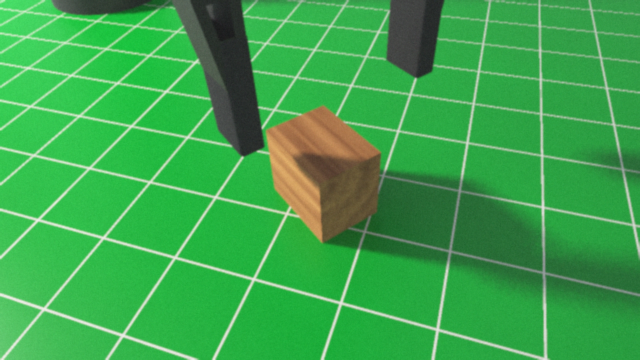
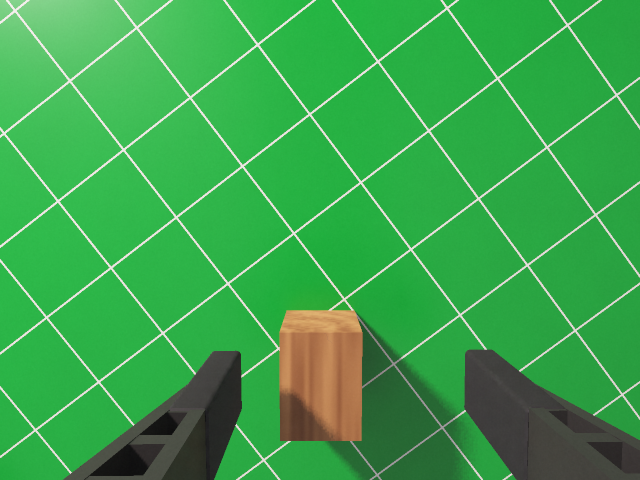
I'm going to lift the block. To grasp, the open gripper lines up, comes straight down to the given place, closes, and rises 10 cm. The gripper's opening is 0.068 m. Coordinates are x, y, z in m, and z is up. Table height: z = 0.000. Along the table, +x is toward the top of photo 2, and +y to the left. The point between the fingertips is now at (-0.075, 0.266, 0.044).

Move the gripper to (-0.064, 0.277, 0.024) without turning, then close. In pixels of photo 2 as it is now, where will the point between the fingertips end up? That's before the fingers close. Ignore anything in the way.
(317, 327)

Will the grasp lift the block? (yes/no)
yes
